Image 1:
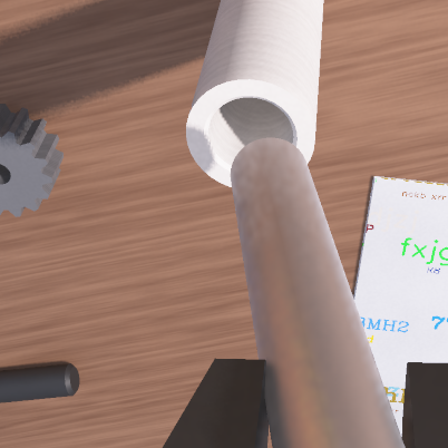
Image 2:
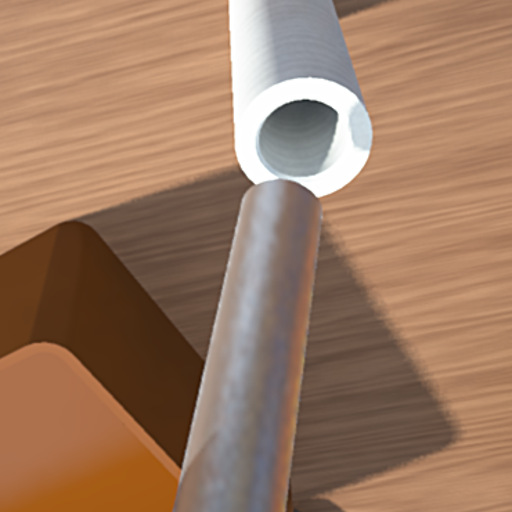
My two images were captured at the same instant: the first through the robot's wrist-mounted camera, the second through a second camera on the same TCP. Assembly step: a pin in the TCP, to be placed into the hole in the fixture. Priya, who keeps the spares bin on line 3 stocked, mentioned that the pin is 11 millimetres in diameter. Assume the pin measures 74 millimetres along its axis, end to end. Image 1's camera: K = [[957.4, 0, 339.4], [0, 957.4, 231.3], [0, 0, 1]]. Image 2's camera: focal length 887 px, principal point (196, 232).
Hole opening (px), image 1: (250, 137)
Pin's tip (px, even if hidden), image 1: (268, 170)
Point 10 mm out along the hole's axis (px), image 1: (244, 172)
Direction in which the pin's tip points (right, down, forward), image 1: [-0.16, -0.44, 0.88]
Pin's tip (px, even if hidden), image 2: (283, 202)
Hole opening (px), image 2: (303, 141)
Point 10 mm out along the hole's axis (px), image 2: (309, 176)
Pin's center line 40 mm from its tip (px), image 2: (238, 455)
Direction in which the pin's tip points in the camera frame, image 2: [0.18, -0.69, 0.70]
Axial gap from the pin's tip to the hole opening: 13.0 mm
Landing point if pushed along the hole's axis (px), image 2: (277, 155)
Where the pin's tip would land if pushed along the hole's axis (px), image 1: (274, 124)
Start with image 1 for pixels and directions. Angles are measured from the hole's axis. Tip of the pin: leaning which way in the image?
Left
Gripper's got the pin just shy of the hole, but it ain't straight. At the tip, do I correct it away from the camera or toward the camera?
Toward
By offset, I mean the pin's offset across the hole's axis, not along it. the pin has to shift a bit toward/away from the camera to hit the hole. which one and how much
away, 3.0 mm
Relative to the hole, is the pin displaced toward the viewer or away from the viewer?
Toward the viewer
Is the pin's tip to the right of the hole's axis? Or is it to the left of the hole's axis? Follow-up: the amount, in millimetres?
Right, 3.3 mm
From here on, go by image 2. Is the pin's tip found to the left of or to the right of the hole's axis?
Left
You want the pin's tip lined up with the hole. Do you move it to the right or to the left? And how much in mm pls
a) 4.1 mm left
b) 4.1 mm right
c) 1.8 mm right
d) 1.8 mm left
b
